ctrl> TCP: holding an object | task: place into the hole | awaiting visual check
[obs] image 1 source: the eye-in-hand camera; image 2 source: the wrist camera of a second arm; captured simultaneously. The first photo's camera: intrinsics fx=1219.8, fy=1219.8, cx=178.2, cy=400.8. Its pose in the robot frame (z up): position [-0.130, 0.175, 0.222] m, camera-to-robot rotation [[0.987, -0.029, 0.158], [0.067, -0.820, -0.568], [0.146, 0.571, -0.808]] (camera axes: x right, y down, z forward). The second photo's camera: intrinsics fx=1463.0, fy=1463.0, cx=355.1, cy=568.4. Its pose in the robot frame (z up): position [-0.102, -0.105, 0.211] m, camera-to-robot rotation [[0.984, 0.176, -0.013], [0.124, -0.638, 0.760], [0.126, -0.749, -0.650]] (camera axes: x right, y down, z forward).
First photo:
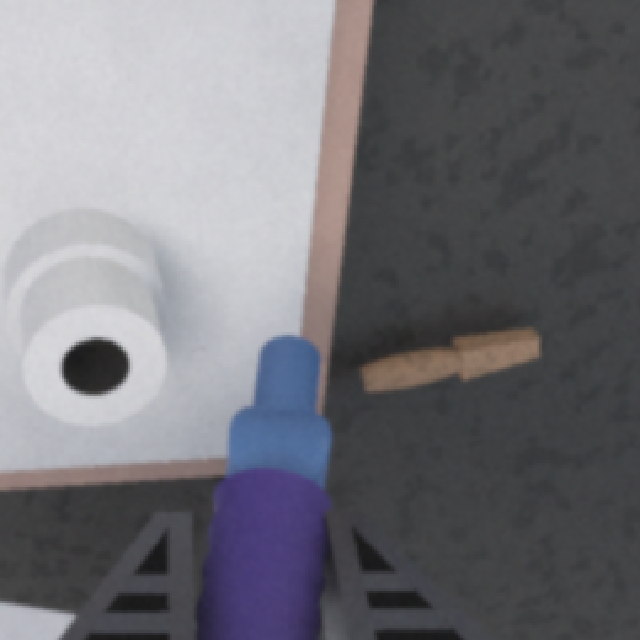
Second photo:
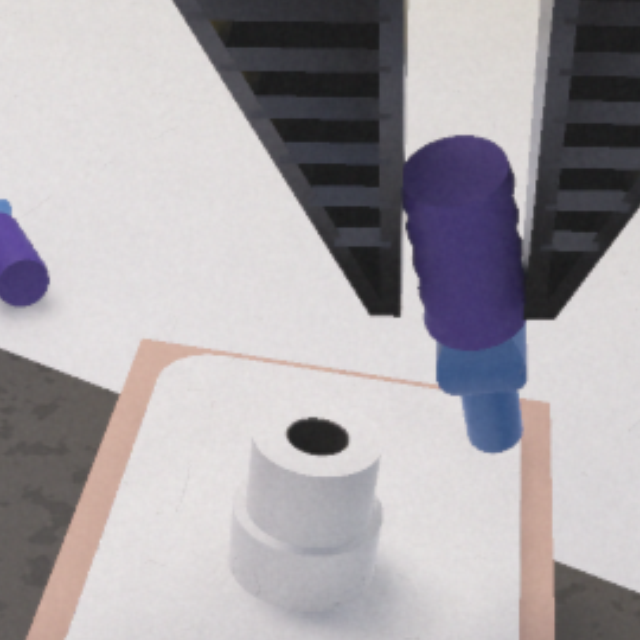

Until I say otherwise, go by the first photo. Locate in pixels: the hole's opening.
(95, 367)

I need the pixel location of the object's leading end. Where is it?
(290, 355)

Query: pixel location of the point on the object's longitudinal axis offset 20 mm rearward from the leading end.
(276, 466)

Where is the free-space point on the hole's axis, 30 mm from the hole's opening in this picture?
(117, 502)

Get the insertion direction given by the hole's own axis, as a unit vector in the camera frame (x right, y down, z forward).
[-0.15, -0.57, 0.81]

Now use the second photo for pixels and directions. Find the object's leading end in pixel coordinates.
(495, 433)

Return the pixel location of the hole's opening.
(317, 436)

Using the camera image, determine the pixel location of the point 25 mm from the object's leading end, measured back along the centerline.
(477, 317)

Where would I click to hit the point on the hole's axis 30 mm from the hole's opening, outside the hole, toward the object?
(341, 265)

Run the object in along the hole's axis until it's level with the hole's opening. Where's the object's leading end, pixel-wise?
(490, 453)

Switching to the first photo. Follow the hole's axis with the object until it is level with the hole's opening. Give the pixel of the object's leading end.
(284, 340)

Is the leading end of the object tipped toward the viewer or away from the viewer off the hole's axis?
toward

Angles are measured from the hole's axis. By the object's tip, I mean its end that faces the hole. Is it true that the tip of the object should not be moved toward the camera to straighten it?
Yes

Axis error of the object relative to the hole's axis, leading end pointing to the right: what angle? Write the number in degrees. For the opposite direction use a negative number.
19

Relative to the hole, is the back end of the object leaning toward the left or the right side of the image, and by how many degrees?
Toward the left side, 19 degrees
